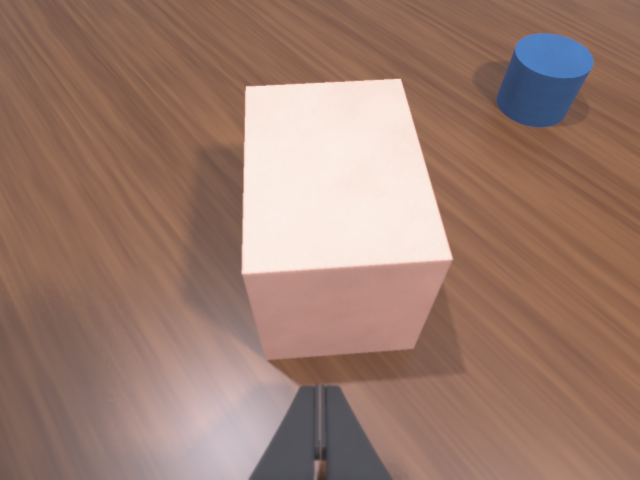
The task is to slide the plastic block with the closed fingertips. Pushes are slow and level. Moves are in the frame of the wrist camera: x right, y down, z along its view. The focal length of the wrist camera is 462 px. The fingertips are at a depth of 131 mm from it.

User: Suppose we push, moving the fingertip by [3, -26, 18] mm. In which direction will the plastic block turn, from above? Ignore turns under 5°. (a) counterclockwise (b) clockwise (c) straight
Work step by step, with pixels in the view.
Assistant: The push goes from [319, 391] to [328, 291].
In the view, it goes mostly up.
The center of mass is at [332, 221].
The push's line passes through the center of mass.
Pushing up, through the center of mass, slides it with almost no turn.
Answer: c

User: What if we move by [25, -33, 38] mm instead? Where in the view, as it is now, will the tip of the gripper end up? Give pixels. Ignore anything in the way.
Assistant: [388, 266]

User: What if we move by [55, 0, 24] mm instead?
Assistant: [484, 367]

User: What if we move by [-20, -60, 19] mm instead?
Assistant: [258, 187]

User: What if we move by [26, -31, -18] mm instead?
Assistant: [424, 286]

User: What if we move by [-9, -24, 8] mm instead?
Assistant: [290, 302]

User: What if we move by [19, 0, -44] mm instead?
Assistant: [420, 468]
